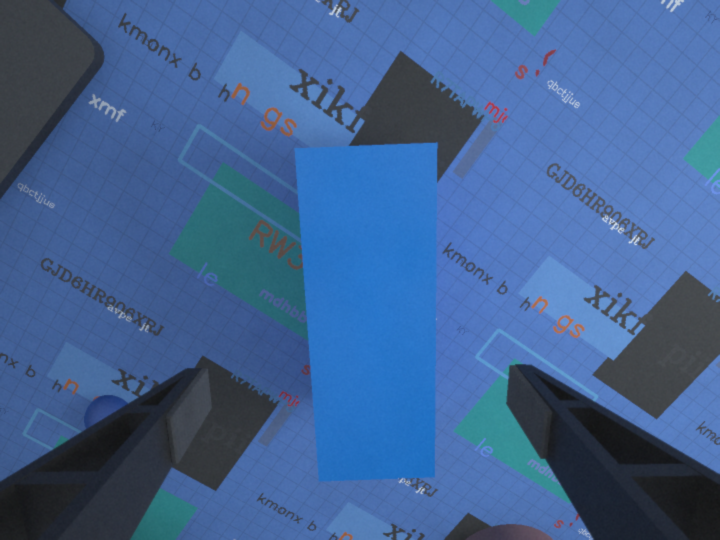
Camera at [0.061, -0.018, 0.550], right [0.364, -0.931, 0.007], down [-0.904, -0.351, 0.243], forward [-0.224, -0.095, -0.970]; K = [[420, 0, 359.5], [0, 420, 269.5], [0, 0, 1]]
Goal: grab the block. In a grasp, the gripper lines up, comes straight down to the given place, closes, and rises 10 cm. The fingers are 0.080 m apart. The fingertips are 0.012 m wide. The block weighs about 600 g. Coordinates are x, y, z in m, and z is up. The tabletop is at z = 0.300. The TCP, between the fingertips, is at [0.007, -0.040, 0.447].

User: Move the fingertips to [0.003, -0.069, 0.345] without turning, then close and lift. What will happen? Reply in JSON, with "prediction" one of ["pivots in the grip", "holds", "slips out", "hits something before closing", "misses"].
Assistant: {"prediction": "hits something before closing"}

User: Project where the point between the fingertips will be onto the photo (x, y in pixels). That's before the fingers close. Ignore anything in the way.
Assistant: [407, 309]

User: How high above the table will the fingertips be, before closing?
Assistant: 0.045 m

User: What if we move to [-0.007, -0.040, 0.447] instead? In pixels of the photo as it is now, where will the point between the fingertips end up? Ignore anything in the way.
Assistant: [339, 430]

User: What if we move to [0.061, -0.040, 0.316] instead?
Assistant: [394, 180]

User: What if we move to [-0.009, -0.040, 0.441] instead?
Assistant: [338, 421]
